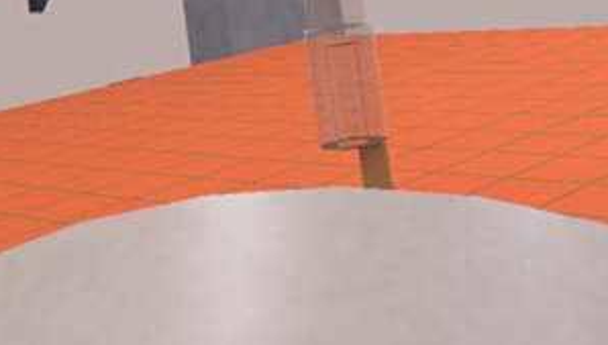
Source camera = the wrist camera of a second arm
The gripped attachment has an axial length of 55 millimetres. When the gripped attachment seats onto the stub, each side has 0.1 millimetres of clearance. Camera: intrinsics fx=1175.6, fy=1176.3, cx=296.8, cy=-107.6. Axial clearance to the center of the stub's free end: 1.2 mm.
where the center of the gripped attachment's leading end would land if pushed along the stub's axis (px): [354, 148]
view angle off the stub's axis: 79°
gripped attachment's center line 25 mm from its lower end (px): [337, 26]

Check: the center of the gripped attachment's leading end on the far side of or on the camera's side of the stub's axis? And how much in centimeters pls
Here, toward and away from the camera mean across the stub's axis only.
Hard to tell from this view: probably between 0.80 cm to the camera's side and 0.20 cm to the far side. I'd look again from closer, or from another side.

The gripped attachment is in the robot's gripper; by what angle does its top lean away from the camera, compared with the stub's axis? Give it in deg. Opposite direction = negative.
1

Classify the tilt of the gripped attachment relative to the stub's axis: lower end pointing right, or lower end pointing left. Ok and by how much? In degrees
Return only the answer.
0°
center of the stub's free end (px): [372, 144]
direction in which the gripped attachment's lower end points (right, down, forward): [0.13, 0.99, -0.04]
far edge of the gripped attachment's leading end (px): [352, 136]
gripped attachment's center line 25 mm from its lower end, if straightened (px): [337, 26]
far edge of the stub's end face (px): [372, 141]
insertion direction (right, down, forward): [0.14, 0.99, -0.03]
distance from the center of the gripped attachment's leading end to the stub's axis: 0.43 cm
